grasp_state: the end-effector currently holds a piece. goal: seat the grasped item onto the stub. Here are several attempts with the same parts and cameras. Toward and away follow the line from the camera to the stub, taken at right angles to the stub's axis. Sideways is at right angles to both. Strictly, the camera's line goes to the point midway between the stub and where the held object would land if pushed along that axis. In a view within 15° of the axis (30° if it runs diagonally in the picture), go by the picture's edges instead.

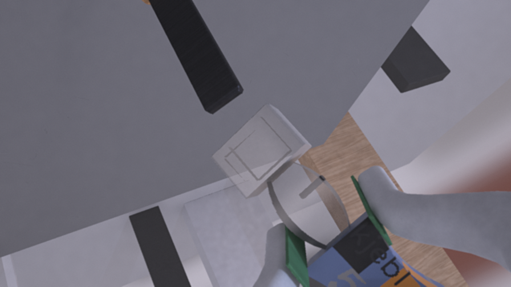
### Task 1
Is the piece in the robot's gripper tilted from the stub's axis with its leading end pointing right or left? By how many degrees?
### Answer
left, 12 degrees

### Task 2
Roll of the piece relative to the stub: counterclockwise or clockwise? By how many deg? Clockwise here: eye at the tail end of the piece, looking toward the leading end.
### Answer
0 degrees

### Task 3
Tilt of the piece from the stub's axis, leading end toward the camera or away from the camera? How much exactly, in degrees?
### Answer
toward, 9 degrees

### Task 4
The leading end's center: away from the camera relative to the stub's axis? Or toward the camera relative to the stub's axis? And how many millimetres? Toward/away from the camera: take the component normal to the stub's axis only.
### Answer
away, 4.3 mm

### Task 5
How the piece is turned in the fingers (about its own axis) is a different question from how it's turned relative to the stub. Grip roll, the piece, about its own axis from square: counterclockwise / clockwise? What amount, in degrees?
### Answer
clockwise, 1 degree
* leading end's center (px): (245, 132)
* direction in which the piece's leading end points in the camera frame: [-0.64, -0.73, 0.22]

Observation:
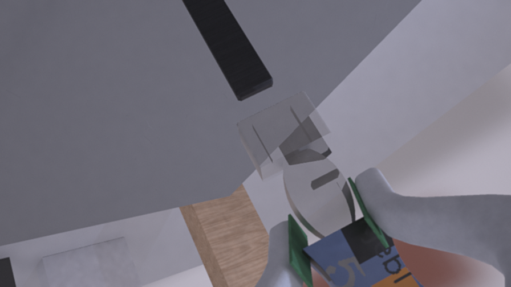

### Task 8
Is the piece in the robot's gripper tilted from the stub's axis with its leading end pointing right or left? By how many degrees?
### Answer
0 degrees

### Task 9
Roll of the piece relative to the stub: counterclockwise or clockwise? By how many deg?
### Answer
0 degrees

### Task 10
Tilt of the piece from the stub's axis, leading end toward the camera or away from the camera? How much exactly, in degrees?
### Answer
0 degrees

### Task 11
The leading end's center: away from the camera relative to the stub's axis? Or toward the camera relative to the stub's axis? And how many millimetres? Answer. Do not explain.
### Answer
away, 0.1 mm

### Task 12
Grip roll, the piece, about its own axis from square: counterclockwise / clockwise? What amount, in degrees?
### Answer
clockwise, 21 degrees
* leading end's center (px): (271, 116)
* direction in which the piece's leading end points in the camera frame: [-0.45, -0.81, 0.38]

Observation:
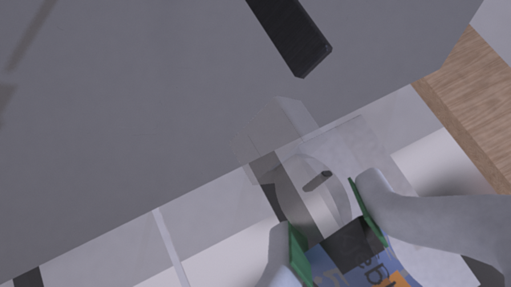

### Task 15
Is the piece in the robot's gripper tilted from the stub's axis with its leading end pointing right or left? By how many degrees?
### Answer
left, 2 degrees

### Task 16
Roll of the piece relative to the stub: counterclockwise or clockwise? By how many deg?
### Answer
clockwise, 2 degrees

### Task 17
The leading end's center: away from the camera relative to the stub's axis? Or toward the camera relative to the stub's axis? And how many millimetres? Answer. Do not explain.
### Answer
away, 9.7 mm

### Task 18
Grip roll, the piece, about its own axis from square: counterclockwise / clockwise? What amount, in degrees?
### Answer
counterclockwise, 17 degrees
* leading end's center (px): (264, 121)
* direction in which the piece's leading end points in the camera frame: [-0.48, -0.79, 0.38]

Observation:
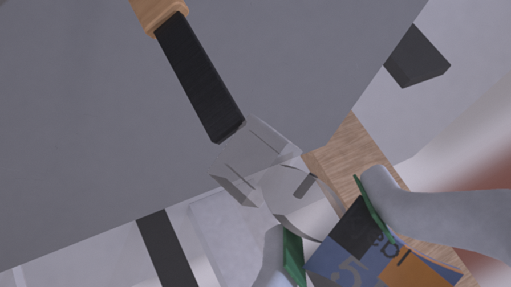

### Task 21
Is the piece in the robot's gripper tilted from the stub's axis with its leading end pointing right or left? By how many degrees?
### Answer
left, 18 degrees

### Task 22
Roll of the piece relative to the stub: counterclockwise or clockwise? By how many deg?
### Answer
0 degrees

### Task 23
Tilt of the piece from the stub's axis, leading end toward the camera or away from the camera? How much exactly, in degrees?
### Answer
away, 7 degrees

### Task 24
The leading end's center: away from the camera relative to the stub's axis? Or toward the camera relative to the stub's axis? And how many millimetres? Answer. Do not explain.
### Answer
0.0 mm

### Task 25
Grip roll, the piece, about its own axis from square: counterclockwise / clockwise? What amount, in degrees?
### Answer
counterclockwise, 2 degrees
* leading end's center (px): (237, 147)
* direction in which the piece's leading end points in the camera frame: [-0.69, -0.57, 0.44]

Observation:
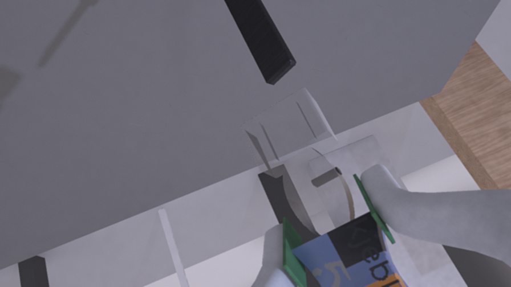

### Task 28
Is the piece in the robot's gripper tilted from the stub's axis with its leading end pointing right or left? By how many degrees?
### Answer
0 degrees

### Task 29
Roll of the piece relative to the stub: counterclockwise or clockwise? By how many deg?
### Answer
clockwise, 19 degrees

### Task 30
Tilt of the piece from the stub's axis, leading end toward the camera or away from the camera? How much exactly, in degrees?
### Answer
toward, 1 degree

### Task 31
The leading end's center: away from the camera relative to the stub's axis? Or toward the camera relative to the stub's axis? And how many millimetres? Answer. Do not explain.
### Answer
toward, 11.4 mm

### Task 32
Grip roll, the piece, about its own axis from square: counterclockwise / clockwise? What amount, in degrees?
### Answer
0 degrees
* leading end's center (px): (279, 113)
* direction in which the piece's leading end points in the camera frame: [-0.37, -0.83, 0.41]

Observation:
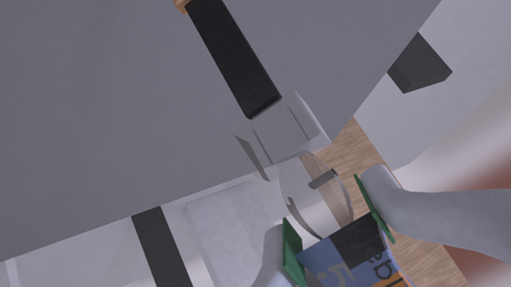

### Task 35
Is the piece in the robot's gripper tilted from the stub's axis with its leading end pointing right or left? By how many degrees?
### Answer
0 degrees

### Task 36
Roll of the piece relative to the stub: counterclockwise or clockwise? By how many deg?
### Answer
0 degrees

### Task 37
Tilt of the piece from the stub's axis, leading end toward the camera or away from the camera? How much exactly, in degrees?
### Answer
0 degrees

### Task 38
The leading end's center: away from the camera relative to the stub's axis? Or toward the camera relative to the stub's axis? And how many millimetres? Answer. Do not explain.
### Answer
0.0 mm

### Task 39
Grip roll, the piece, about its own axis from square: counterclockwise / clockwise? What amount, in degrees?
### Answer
0 degrees
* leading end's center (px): (270, 117)
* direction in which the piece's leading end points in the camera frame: [-0.45, -0.81, 0.38]

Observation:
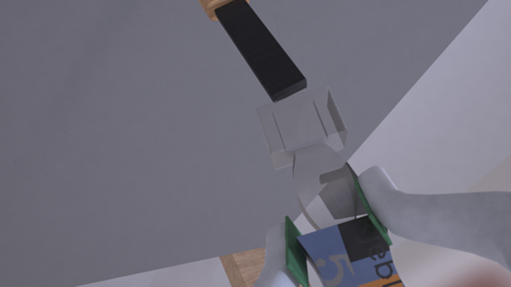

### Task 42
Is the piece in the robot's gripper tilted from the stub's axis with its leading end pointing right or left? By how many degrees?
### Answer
right, 12 degrees

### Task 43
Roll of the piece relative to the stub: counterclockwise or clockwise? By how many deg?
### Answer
clockwise, 1 degree

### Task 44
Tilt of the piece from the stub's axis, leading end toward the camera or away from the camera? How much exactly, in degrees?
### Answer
toward, 5 degrees

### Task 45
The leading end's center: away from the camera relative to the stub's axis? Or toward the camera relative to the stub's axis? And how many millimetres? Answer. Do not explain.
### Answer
toward, 2.0 mm

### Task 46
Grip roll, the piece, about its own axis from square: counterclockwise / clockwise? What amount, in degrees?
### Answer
clockwise, 19 degrees
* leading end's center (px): (292, 107)
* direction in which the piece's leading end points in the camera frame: [-0.27, -0.86, 0.43]

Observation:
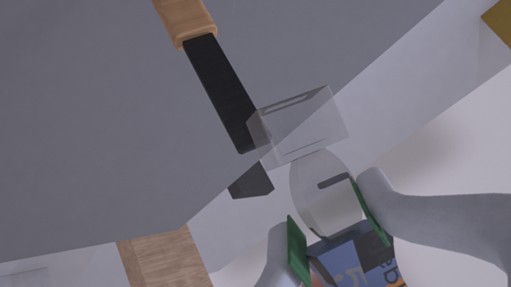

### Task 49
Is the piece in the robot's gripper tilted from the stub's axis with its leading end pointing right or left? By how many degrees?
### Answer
right, 7 degrees

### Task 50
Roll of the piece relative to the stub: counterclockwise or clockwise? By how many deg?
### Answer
0 degrees

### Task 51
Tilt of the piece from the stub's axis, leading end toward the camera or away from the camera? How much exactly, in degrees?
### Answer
toward, 16 degrees

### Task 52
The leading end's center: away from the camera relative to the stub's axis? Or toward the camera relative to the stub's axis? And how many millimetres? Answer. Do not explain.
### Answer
toward, 23.6 mm

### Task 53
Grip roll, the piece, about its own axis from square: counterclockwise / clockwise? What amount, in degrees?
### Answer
clockwise, 30 degrees
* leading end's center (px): (285, 103)
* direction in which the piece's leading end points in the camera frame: [-0.38, -0.92, 0.09]
